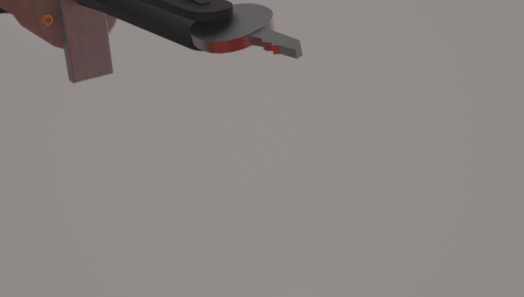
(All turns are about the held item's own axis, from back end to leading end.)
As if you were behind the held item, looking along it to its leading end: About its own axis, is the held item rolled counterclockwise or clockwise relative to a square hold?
Clockwise
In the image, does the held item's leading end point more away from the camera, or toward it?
Toward
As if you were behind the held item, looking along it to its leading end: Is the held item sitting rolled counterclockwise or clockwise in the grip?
Clockwise
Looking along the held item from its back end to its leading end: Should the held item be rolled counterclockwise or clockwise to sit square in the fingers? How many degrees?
Counterclockwise, 13°
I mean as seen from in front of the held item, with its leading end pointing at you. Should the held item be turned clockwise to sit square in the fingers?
Yes
